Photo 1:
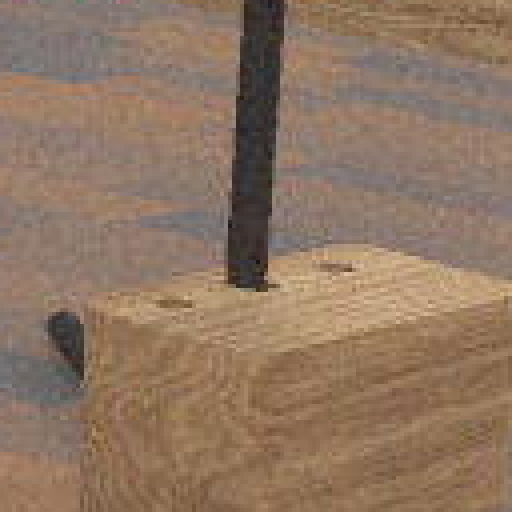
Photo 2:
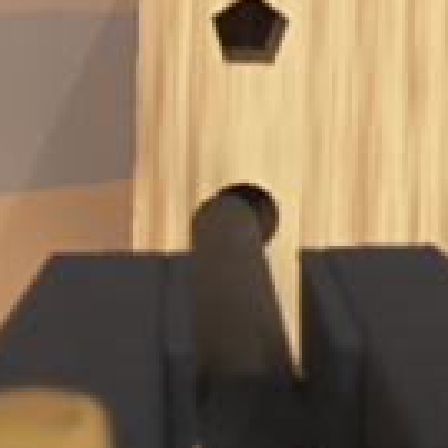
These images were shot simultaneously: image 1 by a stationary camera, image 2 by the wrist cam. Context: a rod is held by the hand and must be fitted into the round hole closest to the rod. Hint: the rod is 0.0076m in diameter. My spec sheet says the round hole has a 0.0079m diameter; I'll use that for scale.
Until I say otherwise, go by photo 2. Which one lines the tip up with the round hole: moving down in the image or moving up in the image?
up
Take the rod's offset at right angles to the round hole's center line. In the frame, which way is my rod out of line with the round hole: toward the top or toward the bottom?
bottom
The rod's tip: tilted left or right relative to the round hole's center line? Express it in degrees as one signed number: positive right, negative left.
-1
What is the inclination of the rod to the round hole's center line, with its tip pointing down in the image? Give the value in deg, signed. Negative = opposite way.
0
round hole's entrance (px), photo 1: (258, 285)
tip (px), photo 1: (245, 282)
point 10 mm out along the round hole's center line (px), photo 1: (260, 233)
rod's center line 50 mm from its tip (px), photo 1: (263, 20)
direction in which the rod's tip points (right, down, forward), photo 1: [-0.13, 0.96, 0.25]
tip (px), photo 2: (224, 227)
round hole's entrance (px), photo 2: (243, 218)
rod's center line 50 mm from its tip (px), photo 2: (242, 351)
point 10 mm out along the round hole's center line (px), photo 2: (245, 236)
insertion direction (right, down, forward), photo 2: [-0.03, -0.04, 1.00]
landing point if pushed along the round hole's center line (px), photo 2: (224, 227)
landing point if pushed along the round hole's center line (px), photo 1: (245, 283)
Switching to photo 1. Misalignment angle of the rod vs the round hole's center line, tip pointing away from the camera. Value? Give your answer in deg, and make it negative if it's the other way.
1
